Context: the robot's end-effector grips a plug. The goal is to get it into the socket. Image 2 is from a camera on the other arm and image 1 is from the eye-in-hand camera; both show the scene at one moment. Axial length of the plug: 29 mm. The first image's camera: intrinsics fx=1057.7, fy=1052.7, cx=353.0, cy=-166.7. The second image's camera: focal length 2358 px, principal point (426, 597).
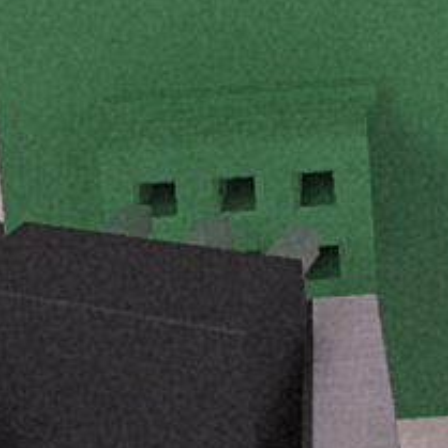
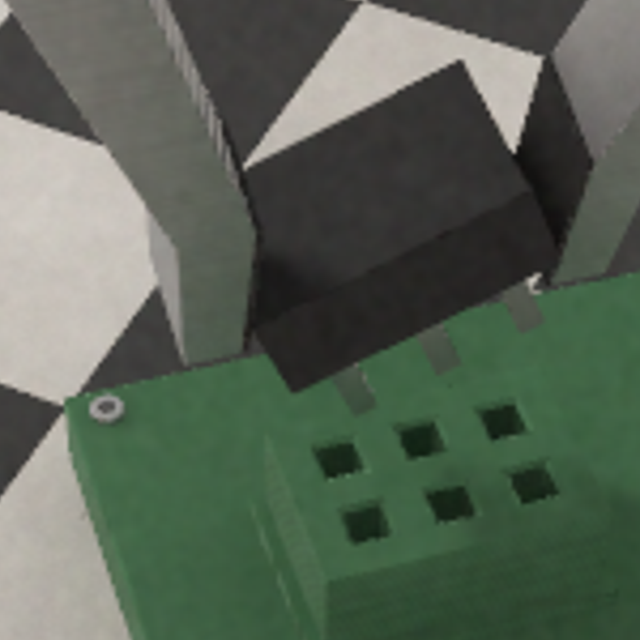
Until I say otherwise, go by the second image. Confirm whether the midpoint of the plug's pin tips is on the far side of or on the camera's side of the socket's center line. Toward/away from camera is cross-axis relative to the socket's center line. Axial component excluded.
Far side
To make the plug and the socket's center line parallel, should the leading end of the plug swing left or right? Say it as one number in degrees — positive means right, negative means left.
-19.4
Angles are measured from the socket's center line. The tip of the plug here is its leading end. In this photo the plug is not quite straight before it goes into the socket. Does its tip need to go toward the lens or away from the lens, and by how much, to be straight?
Toward the lens, 8.5°
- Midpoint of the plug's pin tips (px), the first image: (223, 270)
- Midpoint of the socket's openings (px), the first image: (240, 233)
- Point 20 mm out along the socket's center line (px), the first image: (226, 309)
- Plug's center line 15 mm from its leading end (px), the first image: (165, 337)
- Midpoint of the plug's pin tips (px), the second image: (429, 328)
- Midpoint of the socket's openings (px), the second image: (436, 468)
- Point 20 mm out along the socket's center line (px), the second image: (443, 368)
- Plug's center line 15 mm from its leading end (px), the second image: (394, 260)
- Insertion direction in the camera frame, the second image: [-0.04, 0.61, 0.79]
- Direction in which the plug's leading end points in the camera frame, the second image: [0.30, 0.48, 0.82]
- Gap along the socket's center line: 21.1 mm
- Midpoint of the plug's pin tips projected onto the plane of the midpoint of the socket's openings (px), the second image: (423, 435)
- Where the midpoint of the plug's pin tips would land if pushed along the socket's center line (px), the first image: (238, 195)
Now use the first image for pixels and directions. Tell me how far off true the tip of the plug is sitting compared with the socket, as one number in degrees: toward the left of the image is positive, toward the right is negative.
-20.3°
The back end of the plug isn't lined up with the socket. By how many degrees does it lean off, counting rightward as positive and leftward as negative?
-20.3°
